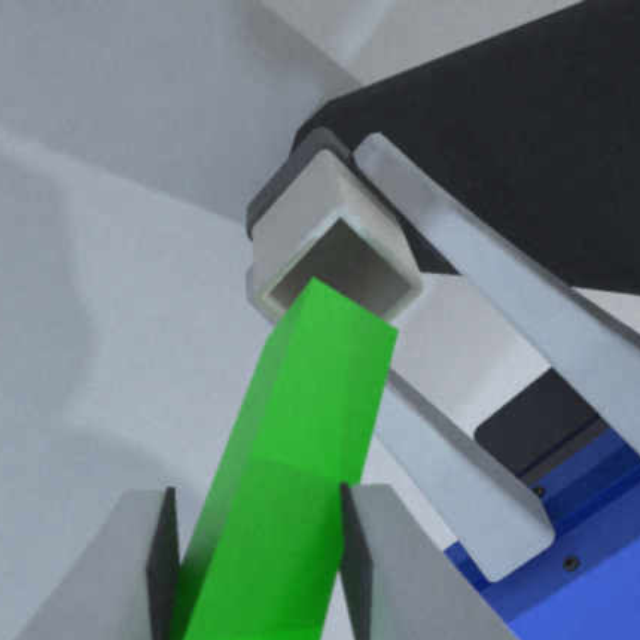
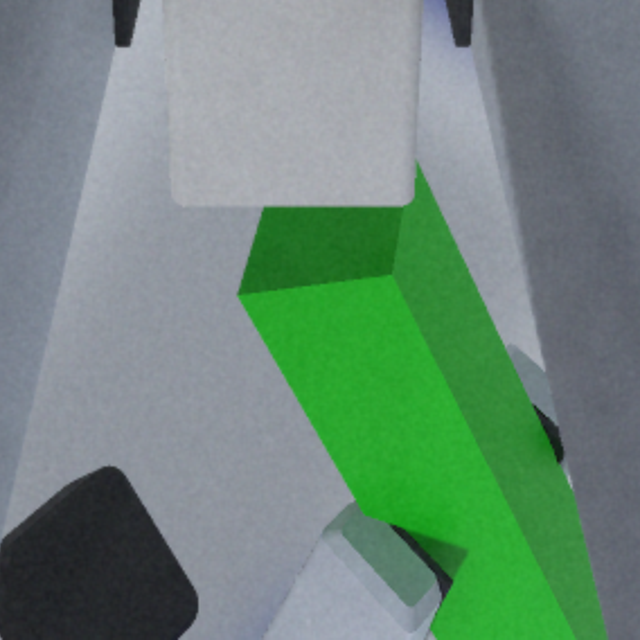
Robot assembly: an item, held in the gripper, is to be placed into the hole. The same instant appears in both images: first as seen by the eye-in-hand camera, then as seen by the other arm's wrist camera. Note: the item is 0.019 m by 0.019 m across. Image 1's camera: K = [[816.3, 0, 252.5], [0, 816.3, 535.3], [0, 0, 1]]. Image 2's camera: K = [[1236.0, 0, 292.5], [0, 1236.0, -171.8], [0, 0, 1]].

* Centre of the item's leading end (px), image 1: (330, 334)
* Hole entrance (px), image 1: (339, 292)
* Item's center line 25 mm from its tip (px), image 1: (300, 429)
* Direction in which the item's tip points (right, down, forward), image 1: [0.26, -0.80, 0.54]
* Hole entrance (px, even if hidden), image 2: (292, 133)
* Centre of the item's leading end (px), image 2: (327, 221)
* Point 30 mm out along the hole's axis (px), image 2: (292, 333)
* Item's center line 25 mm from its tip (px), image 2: (402, 364)
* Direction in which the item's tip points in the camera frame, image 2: [-0.39, -0.84, -0.38]
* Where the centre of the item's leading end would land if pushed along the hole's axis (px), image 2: (329, 133)
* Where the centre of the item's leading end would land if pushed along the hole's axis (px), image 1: (325, 307)
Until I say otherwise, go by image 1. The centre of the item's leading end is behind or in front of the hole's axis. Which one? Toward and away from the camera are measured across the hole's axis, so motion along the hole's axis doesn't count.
Behind
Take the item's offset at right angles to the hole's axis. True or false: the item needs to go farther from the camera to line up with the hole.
False
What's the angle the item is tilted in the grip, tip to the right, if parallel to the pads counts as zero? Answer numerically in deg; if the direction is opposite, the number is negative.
16
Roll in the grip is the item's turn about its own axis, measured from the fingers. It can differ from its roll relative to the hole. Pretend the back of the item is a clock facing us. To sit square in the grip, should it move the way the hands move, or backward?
It should move backward, 28°.
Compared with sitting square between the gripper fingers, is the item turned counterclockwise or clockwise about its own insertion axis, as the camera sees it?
Clockwise
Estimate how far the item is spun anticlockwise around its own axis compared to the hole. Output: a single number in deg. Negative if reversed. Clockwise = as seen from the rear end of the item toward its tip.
13
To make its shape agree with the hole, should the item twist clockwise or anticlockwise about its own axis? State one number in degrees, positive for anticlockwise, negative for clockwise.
-13
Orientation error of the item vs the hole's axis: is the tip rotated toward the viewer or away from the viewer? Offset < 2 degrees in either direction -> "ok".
Toward
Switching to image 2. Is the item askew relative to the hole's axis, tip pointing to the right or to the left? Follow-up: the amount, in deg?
Left, 23 degrees
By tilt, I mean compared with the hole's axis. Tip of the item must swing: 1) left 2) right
2
